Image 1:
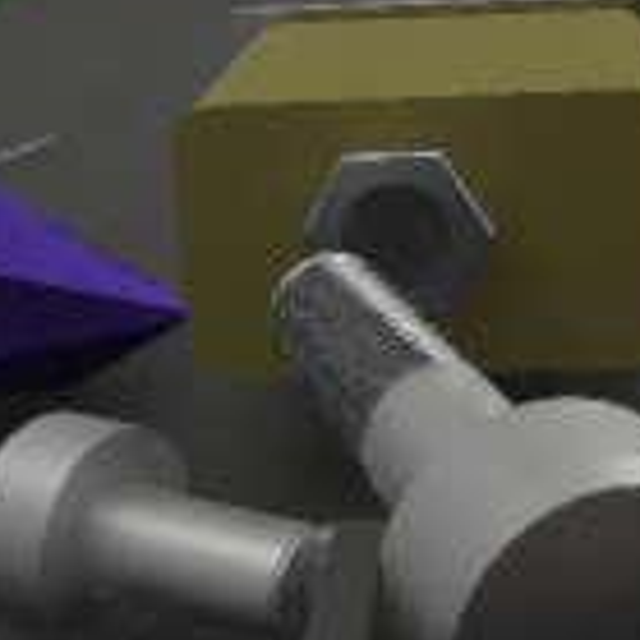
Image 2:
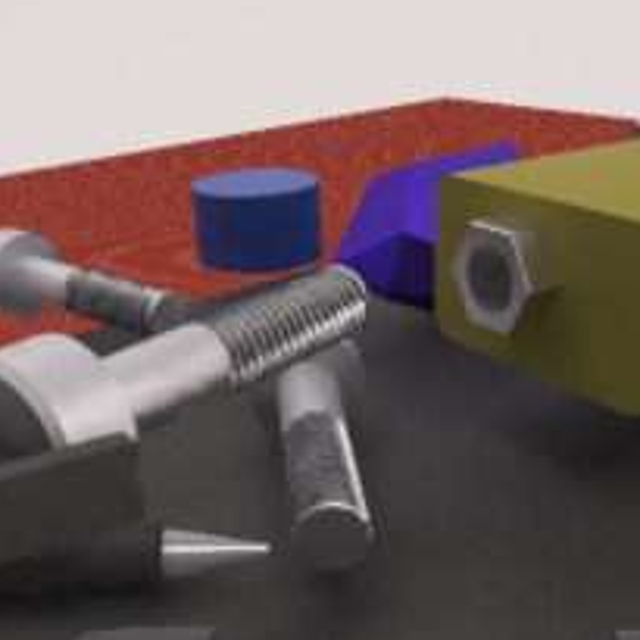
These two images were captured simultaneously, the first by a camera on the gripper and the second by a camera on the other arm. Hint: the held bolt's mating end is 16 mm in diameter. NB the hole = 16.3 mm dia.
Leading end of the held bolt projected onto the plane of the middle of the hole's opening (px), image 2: (474, 267)
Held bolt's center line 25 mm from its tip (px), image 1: (383, 376)
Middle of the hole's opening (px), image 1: (396, 237)
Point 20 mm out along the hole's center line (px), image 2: (420, 296)
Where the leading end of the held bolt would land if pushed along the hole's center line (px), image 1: (359, 228)
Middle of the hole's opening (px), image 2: (489, 279)

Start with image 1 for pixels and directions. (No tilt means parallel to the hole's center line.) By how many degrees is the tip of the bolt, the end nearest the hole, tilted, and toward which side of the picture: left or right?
19° to the left
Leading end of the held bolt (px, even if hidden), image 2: (342, 300)
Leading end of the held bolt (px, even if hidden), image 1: (329, 312)
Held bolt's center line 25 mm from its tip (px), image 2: (269, 332)

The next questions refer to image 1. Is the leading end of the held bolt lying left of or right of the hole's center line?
Left

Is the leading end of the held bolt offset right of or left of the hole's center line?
Left
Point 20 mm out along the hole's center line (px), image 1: (384, 280)
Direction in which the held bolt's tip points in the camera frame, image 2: [0.58, -0.36, 0.73]
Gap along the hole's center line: 37.2 mm
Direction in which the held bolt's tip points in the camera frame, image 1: [-0.29, -0.17, 0.94]

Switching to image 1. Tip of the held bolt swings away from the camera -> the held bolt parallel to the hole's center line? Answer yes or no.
No

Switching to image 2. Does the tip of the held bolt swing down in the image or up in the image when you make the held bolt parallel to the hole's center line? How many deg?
7° down

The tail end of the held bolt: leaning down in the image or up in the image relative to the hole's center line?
Down

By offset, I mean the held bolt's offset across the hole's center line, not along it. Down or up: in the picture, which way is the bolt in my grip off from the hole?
up

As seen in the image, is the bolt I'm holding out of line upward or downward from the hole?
upward
